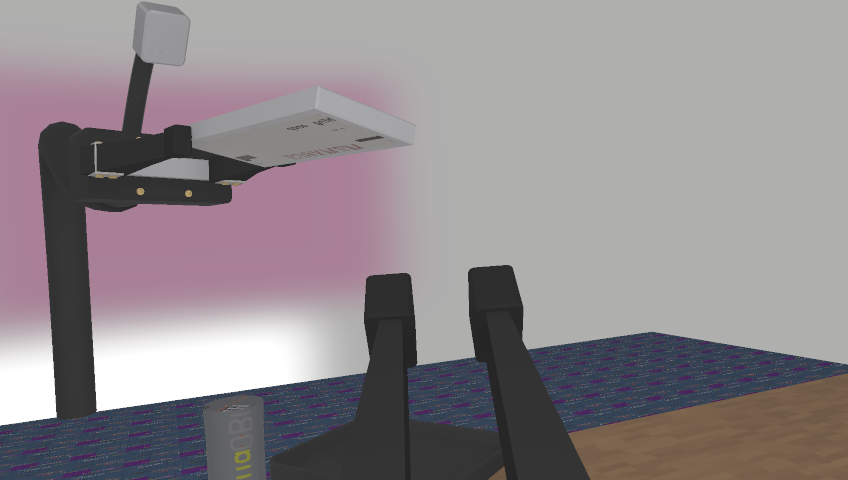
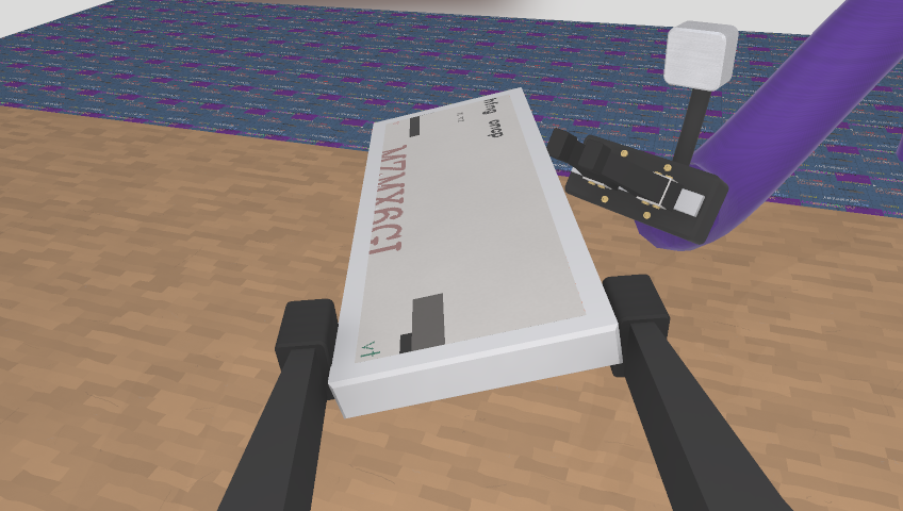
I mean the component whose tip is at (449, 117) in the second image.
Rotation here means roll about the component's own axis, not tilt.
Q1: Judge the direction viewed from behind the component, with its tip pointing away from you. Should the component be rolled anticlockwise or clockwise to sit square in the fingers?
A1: clockwise
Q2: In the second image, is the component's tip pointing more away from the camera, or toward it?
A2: away
